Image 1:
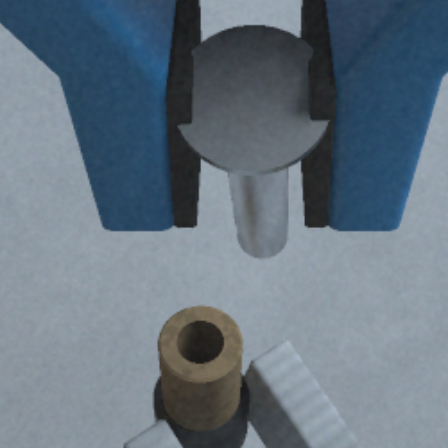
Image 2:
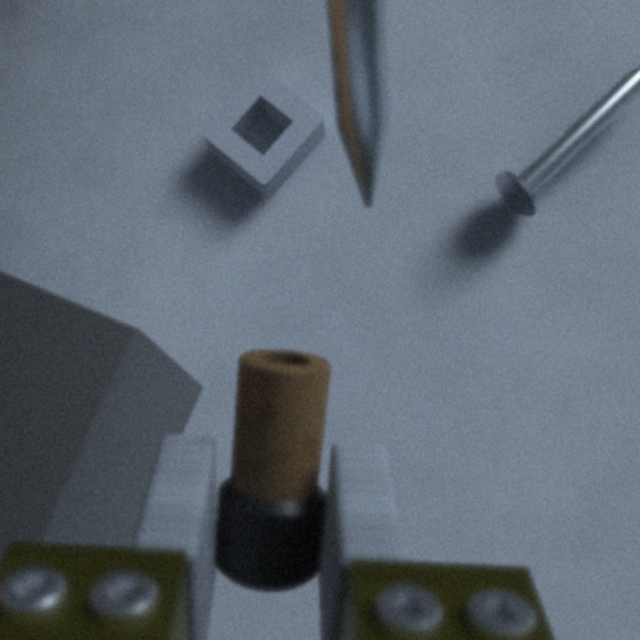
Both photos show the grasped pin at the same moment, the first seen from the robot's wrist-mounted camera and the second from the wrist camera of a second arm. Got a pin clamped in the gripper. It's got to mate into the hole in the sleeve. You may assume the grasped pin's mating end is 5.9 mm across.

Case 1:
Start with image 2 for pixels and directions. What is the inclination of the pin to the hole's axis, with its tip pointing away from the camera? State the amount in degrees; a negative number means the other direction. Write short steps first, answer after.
If it were straight, the pin would be seen about 88° from end-on
It's seen about 76° from end-on
Its rear end leans 88 - 76 = 12° closer to the camera, so its tip points farther from the camera
Answer: 12

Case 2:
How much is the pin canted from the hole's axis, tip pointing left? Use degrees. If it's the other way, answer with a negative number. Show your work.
Tip at [368, 206]
10 mm back along its center line: [362, 111]
If it were straight, that would be at [380, 110]
The difference has a component of 18.3 px left
At about 9.24 px/mm, that's 18.3 / 9.24 = 2.0 mm
Its rear end leans asin(2.0 / 10) = 12° that way, so its tip points right
Answer: -12

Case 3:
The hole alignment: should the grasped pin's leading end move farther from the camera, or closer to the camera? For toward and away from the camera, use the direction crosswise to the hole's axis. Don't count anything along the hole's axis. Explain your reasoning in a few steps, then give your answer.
Image 2: tip at [368, 206], hole at [285, 358]
Image 1: tip at [264, 255], hole at [200, 341]
Let g be the gap along the axis, d the offset away from image 2's camera, and s the offset to the right in image 2
s ≈ 8.0 mm
In image 2 it looks 17.9 mm out along the axis: 0.98 g + 0.22 d - 0.01 s = 17.9
In image 1 it looks 10.3 mm out along the axis: 0.46 g + 0.78 d + 0.43 s = 10.3
Solving: g = 18.9 mm, d = -2.3 mm
Answer: Farther

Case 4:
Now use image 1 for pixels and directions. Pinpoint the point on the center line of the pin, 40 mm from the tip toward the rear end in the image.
[254, 127]

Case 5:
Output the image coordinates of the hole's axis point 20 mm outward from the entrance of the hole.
[198, 265]

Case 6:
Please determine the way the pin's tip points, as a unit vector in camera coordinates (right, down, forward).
[0.03, 0.37, 0.93]

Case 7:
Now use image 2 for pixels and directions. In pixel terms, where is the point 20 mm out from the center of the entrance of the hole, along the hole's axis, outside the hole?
[300, 190]

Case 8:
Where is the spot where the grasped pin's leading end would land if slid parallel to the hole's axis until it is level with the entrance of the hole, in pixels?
[349, 369]

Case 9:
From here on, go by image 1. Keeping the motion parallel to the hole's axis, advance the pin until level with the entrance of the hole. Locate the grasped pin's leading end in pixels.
[258, 327]

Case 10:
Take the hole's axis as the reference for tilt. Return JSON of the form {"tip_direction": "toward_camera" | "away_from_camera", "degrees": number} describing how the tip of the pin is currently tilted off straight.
{"tip_direction": "away_from_camera", "degrees": 16}

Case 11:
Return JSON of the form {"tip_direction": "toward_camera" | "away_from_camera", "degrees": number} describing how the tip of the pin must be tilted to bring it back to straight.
{"tip_direction": "toward_camera", "degrees": 16}
